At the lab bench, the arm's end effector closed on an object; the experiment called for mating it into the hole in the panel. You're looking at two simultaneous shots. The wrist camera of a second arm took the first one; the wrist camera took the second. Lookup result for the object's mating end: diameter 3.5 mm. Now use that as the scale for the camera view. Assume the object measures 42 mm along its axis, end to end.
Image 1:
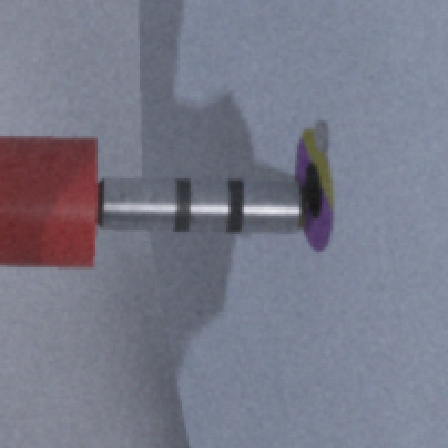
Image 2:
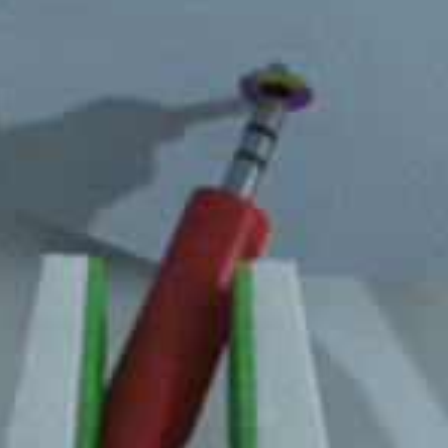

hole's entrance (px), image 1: [314, 190]
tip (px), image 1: [303, 207]
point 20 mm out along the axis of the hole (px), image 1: [18, 225]
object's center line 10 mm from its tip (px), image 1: [154, 204]
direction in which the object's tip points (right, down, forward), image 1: [1.00, 0.03, -0.04]
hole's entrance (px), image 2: [275, 90]
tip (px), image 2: [273, 101]
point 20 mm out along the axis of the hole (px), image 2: [249, 264]
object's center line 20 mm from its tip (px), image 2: [208, 264]
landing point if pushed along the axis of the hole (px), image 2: [274, 97]
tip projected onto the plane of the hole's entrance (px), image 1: [310, 206]
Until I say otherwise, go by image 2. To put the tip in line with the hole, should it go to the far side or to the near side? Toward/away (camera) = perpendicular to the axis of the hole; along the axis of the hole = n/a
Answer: near side
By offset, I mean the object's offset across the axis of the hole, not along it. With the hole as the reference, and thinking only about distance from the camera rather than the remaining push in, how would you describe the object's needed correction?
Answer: Closer to the camera
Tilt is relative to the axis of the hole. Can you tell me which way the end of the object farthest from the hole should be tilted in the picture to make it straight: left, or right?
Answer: Right
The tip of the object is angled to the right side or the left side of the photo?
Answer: It is angled to the right side.
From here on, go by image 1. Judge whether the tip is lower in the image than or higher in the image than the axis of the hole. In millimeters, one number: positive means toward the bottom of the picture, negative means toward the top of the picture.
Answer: 1.1
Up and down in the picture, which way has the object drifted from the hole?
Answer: Down
